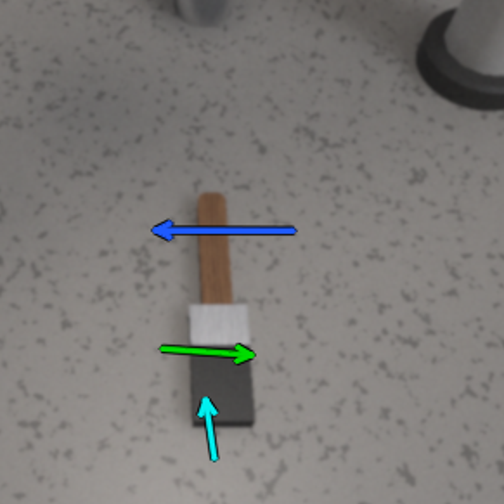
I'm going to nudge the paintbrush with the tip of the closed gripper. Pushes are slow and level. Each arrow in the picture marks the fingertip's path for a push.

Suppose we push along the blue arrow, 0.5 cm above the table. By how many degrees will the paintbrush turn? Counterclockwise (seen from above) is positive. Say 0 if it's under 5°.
31
